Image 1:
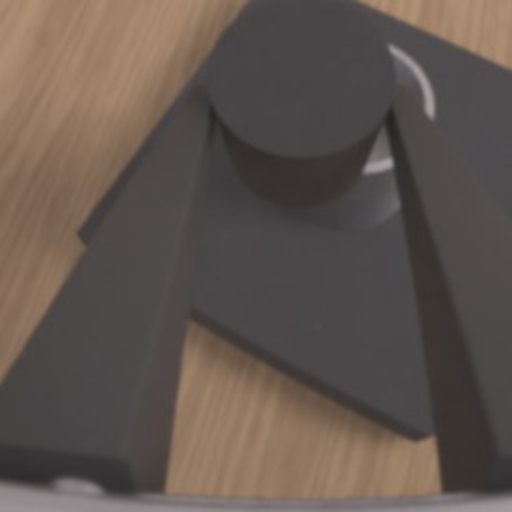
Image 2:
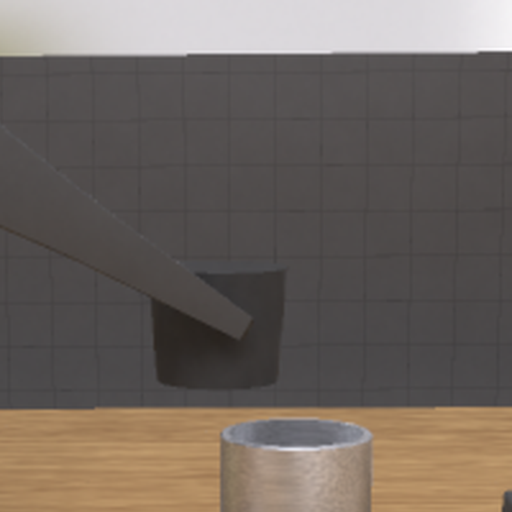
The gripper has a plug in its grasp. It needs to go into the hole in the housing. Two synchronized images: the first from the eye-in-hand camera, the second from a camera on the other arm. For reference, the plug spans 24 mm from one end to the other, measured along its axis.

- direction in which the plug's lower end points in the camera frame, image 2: [0.00, 0.98, 0.18]

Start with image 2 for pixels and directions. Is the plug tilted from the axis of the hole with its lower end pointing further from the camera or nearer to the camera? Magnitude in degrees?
0 degrees

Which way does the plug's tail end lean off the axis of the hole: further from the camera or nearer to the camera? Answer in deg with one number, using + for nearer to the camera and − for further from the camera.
0
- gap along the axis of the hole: 10 mm
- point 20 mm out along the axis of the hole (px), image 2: (296, 339)
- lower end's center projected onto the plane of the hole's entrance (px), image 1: (298, 164)
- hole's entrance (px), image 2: (296, 432)
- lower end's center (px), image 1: (299, 141)
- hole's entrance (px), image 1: (357, 101)
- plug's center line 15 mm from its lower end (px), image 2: (217, 310)

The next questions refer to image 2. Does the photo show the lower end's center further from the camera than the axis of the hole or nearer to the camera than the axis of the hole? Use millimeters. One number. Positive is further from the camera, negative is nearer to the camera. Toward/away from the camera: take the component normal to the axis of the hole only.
8
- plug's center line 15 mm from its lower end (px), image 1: (300, 101)
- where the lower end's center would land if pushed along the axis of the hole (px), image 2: (217, 424)
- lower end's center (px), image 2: (217, 379)

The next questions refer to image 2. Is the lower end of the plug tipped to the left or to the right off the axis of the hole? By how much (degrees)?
0 degrees

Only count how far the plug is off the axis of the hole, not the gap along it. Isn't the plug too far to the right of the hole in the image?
No
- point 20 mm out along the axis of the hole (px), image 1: (366, 47)

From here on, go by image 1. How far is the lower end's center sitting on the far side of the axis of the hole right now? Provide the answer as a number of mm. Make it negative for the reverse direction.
-16

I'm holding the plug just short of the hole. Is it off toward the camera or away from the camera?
It's off toward the camera.
